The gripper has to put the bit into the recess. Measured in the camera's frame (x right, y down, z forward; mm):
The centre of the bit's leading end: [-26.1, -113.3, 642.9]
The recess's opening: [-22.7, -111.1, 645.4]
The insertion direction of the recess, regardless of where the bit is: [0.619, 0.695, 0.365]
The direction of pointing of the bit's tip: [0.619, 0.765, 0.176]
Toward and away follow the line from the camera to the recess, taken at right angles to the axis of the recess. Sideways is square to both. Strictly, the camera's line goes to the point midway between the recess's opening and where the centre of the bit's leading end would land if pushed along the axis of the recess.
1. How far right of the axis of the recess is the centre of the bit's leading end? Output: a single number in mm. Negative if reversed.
-1
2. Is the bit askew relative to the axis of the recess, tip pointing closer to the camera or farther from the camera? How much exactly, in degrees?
Closer, 11 degrees
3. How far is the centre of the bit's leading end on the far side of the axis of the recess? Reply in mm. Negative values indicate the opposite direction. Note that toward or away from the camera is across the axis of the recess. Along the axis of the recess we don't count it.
-1
